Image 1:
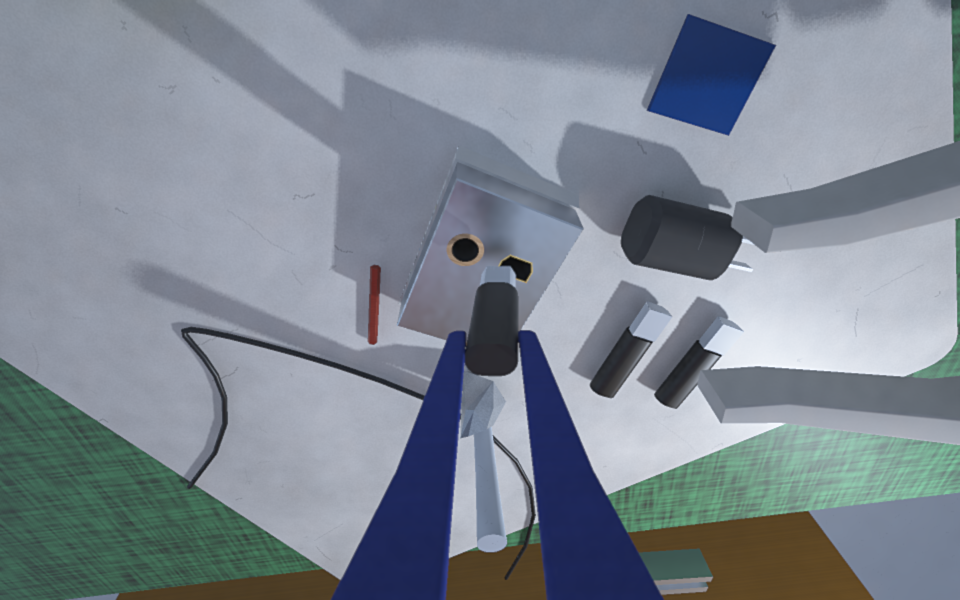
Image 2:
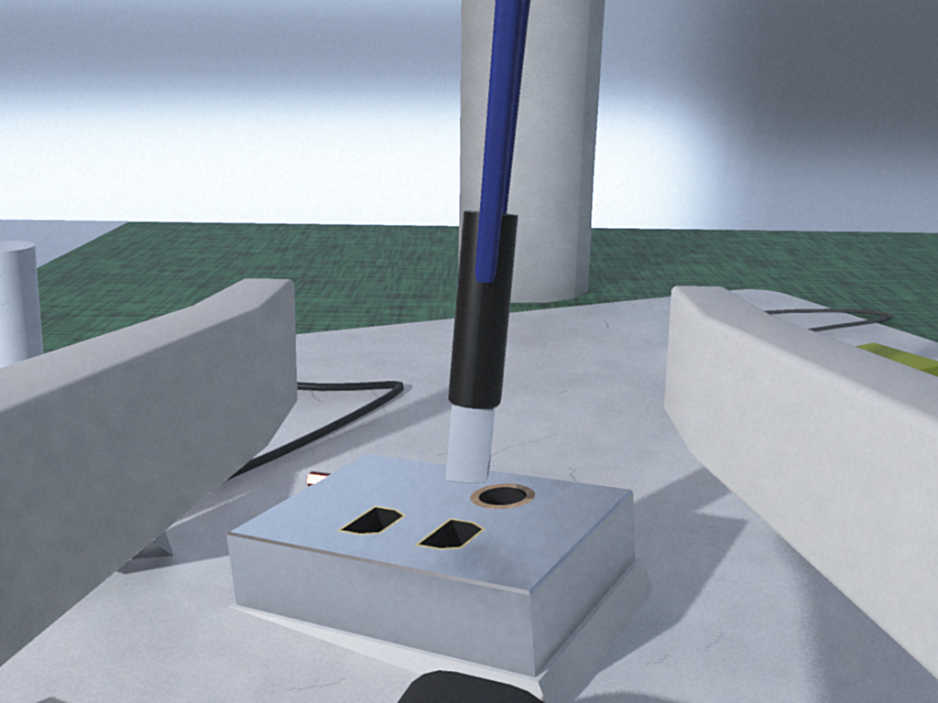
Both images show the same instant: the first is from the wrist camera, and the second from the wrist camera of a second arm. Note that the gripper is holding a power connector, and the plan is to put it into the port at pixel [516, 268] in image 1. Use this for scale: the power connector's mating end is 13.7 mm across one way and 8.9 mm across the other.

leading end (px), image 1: (498, 276)
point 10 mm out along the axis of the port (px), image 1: (518, 281)
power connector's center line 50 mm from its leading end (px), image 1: (492, 343)
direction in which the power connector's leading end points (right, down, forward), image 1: [0.07, -0.47, 0.88]
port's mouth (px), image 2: (453, 534)
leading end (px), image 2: (468, 474)
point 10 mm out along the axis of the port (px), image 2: (449, 492)
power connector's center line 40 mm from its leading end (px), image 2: (483, 299)
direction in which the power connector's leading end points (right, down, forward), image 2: [-0.08, 0.98, 0.17]
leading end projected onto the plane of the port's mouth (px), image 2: (471, 519)
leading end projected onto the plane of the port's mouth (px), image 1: (497, 262)
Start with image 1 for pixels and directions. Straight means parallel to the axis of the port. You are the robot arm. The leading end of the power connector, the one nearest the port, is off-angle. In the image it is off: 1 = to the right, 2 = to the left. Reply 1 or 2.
1
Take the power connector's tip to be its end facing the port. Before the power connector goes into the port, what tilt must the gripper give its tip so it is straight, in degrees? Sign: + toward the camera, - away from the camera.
+9°
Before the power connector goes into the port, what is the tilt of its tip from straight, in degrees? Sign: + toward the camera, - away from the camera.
-9°
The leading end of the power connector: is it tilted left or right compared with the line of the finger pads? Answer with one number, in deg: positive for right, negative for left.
3
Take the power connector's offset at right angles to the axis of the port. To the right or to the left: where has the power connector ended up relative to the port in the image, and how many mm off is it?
To the left, 7.7 mm
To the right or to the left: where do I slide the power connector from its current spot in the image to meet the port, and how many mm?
To the right, 7.7 mm
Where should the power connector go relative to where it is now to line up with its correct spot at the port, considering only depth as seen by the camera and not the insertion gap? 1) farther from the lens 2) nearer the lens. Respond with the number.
1
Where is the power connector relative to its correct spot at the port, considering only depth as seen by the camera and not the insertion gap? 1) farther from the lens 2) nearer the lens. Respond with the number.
2
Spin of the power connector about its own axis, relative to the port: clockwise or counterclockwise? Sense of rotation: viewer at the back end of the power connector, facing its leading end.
counterclockwise
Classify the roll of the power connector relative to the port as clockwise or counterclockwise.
counterclockwise
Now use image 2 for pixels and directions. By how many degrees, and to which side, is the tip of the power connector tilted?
9° to the left
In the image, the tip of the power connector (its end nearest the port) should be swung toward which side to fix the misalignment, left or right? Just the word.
right
